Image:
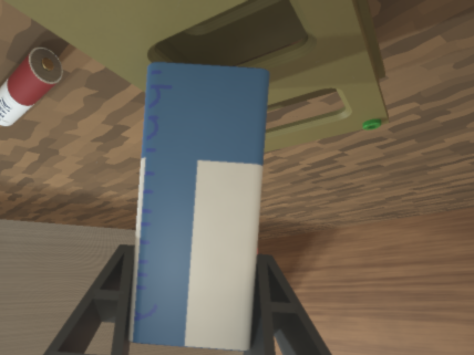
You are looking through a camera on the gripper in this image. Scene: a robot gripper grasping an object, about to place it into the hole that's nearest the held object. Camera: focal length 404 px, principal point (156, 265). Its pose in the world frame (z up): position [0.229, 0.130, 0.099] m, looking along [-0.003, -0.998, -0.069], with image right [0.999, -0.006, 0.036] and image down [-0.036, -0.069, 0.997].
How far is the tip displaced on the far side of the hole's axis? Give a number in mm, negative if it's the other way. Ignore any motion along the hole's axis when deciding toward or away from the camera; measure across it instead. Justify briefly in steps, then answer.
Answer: Tip at (205, 84), hole at (230, 51)
Gap along the axis ≈ 3.5 mm
Pushed straight in, it lands at (204, 73)
Its miss has a component of 18.4 px away from the camera
Scale that way ≈ 1.98 px/mm
Offset = 18.4 / 1.98 = 9.3 mm
Final answer: 9.3

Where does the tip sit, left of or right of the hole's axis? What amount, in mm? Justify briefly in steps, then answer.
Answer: Tip at (205, 84), hole at (230, 51)
Gap along the axis ≈ 3.5 mm
Pushed straight in, it lands at (204, 73)
Its miss has a component of 27.4 px left
Scale that way ≈ 3.62 px/mm
Offset = 27.4 / 3.62 = 7.6 mm
Final answer: left, 7.6 mm

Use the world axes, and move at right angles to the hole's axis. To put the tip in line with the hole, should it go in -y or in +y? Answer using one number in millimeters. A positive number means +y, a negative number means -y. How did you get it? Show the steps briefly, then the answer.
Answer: Move right ≈ 7.5 mm, along [0.99, 0.17, 0.00]
Move away from the camera ≈ -9.3 mm, along [0.17, -0.99, 0.00]
y: 7.5 × 0.17 + -9.3 × -0.99 = 10.5 mm
Final answer: 10.5

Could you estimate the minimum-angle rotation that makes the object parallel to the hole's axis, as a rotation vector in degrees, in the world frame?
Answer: [-4, 6, 0]

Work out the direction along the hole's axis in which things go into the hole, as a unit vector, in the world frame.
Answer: [0.00, 0.00, -1.00]

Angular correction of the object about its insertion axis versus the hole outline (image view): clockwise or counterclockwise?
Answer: counterclockwise

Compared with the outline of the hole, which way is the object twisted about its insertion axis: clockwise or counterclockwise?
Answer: It's twisted clockwise.

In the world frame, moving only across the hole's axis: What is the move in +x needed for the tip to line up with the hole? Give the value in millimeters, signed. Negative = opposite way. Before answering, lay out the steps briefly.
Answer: Move right ≈ 7.5 mm, along [0.99, 0.17, 0.00]
Move away from the camera ≈ -9.3 mm, along [0.17, -0.99, 0.00]
x: 7.5 × 0.99 + -9.3 × 0.17 = 5.8 mm
Final answer: 5.8

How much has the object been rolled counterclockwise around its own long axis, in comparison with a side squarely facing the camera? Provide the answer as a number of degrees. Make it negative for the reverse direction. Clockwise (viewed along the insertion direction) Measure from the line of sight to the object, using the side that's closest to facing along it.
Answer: -4

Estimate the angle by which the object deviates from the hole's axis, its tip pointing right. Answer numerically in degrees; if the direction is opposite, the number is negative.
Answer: 7

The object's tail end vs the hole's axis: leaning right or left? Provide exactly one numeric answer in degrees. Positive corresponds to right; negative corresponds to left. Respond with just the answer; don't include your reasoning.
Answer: -7

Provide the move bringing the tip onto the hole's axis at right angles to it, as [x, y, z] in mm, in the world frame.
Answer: [5.9, 10.4, 0.0]

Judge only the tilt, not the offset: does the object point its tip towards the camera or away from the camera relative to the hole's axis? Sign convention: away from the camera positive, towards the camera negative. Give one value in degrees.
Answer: -3

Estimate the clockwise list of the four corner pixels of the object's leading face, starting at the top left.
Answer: (147, 60), (272, 68), (252, 104), (150, 97)

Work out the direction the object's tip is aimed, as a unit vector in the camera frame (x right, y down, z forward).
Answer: [0.07, -1.00, -0.01]

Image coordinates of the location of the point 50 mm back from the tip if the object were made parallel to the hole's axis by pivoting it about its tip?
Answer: (212, 253)
